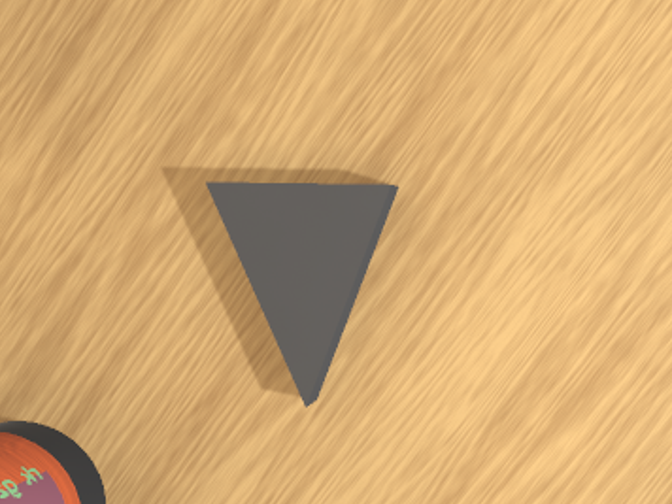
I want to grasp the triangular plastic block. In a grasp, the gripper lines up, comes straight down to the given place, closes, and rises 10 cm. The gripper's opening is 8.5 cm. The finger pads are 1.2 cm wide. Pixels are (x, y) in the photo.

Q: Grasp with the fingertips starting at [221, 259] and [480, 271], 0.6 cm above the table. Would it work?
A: Yes.
